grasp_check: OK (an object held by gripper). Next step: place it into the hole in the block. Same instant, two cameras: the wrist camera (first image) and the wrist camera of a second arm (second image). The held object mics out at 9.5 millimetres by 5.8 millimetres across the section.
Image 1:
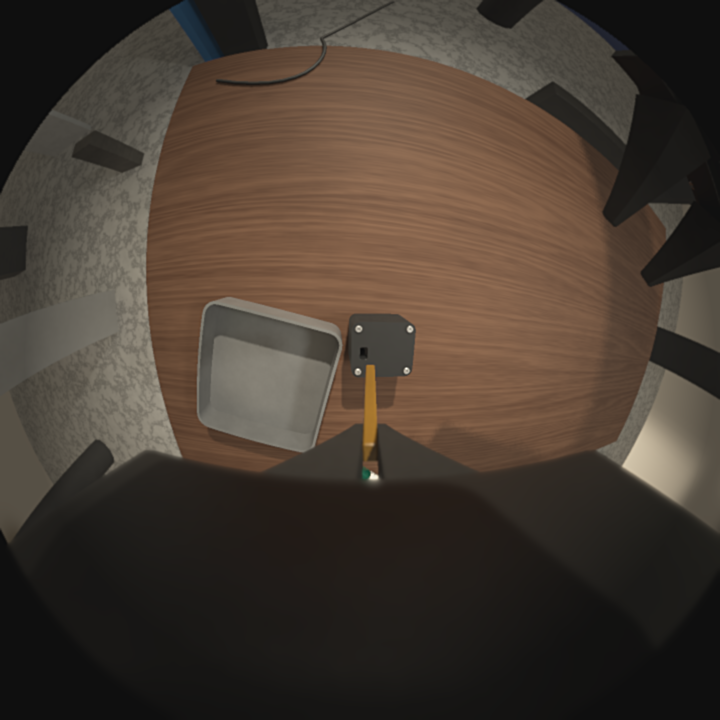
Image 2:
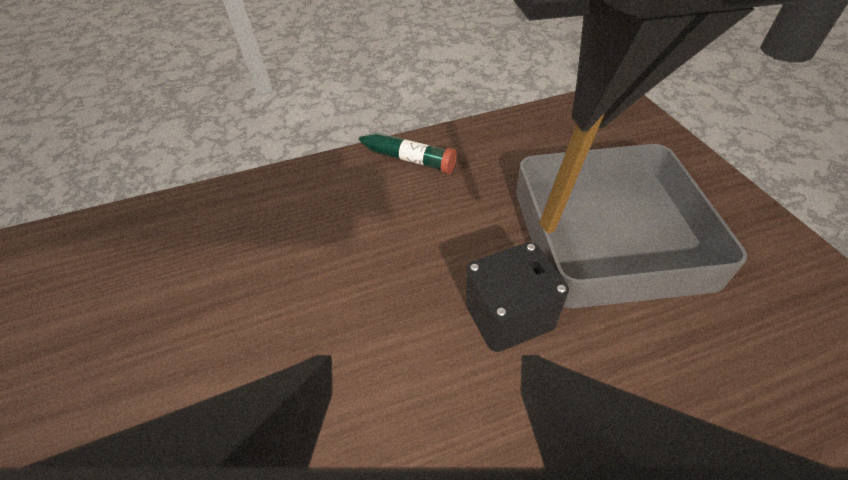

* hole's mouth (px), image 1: (363, 353)
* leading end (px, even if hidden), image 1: (370, 371)
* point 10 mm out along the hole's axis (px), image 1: (365, 357)
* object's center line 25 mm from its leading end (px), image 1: (370, 387)
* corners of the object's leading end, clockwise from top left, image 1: (366, 365), (373, 365), (373, 377), (366, 377)
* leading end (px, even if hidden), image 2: (546, 227)
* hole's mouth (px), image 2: (537, 267)
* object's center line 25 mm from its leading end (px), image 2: (559, 195)
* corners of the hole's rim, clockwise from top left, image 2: (528, 263), (537, 260), (545, 271), (536, 274)
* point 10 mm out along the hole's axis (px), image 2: (539, 257)
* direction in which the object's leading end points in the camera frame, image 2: [-0.08, 0.68, 0.73]
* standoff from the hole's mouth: 38.6 mm
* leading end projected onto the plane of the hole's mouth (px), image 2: (536, 267)
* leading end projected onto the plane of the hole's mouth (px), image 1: (364, 353)
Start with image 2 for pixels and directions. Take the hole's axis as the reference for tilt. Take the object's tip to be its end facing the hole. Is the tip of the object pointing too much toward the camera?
Yes
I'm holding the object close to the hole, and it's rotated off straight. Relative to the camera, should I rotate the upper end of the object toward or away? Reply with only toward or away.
toward
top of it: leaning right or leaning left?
right
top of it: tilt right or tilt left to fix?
left
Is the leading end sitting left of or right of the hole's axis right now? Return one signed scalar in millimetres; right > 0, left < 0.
-0.1
